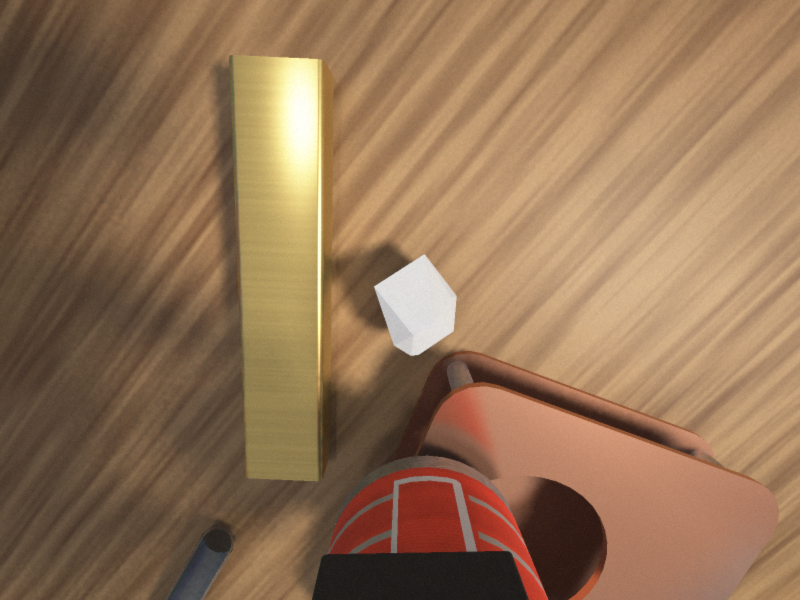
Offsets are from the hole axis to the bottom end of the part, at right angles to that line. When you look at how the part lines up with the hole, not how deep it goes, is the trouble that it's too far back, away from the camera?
No
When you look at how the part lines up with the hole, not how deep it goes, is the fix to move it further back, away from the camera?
Yes
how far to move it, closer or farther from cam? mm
farther, 12 mm
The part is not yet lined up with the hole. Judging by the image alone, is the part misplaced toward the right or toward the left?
Toward the left
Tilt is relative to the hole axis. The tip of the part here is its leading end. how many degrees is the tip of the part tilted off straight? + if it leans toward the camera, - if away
-6.3°
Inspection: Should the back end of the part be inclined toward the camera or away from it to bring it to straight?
The back end should be inclined 6.3° away from the camera.
